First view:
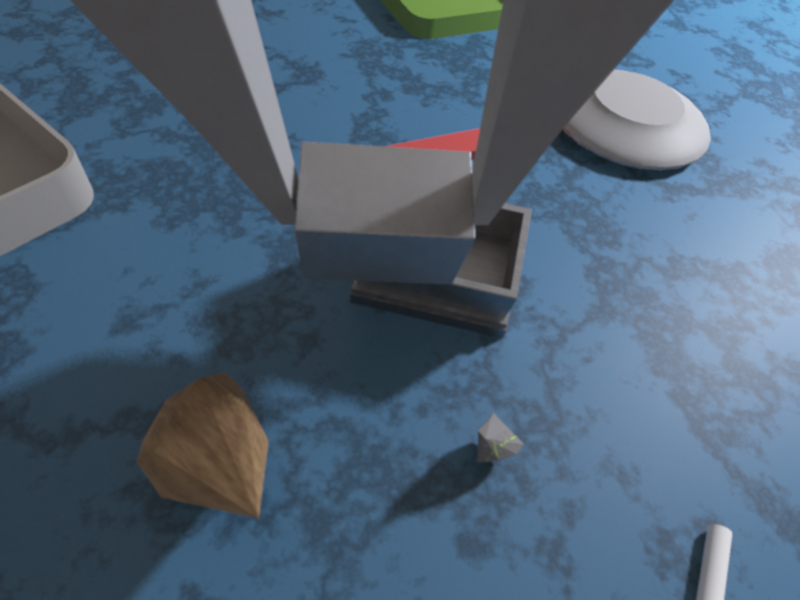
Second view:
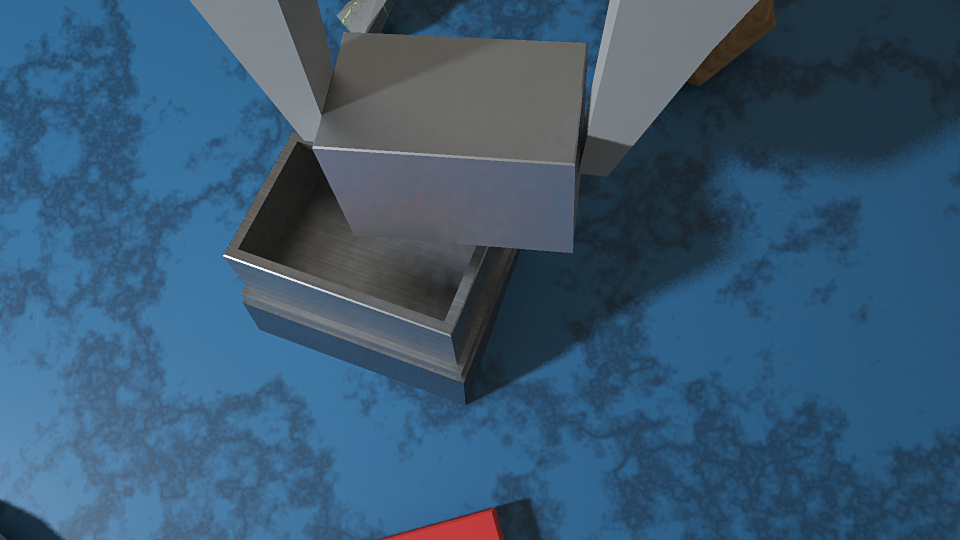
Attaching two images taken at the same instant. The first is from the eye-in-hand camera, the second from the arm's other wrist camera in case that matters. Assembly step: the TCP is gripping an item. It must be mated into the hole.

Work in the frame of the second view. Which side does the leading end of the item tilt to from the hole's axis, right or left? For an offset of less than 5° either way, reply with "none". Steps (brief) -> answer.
Leading end at [470, 190]
30 mm back along its center line: [457, 122]
If it were straight, that would be at [464, 126]
The difference has a component of 5.7 px left
At about 4.25 px/mm, that's 5.7 / 4.25 = 1.3 mm
Its back end leans asin(1.3 / 30) = 2° that way, so its leading end points right
Answer: none

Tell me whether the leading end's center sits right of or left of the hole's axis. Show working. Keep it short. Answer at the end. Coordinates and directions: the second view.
Leading end at [470, 190], hole at [366, 226]
Gap along the axis ≈ 9.2 mm
Pushed straight in, it lands at [472, 206]
Its miss has a component of 107.3 px right
Scale that way ≈ 3.6 px/mm
Offset = 107.3 / 3.6 = 29.8 mm
Answer: Right

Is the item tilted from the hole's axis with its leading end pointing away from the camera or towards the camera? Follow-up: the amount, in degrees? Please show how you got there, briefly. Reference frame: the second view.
If it were straight, the item would be seen about 30° from end-on
It's seen about 32° from end-on
Its back end leans 32 - 30 = 2° away from the camera, so its leading end points towards the camera
Answer: 2° towards

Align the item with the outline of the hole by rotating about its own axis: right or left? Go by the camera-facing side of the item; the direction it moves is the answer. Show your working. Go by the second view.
Across its leading end, its midline runs from [366, 182] to [578, 197]
Matched to the hole, that would run from [374, 162] to [573, 219]
So it's rolled about 13° right
Answer: Left
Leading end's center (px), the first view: [379, 243]
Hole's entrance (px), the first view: [446, 234]
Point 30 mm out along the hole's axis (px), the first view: [455, 195]
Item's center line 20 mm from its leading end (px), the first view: [382, 219]
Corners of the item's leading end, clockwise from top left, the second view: [378, 132], [583, 145], [572, 253], [354, 235]
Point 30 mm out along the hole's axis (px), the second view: [346, 170]
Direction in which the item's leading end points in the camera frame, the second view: [0.09, 0.44, 0.89]
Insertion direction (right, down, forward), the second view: [0.04, 0.41, 0.91]
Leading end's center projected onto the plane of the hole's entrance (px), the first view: [379, 253]

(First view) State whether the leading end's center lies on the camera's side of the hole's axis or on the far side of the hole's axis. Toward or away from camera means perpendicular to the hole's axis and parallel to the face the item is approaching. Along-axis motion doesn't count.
Camera's side
